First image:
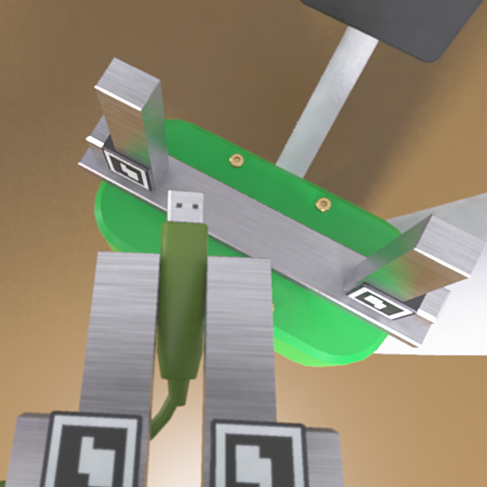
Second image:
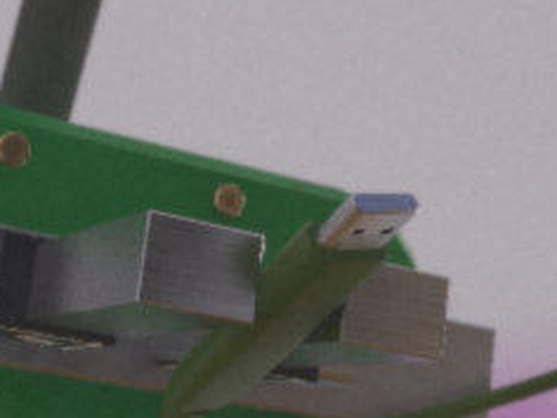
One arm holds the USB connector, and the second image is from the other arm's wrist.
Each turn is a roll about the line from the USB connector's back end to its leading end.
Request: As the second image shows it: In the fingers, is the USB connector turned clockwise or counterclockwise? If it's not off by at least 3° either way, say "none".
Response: Counterclockwise
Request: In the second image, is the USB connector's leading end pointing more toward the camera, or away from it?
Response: Toward
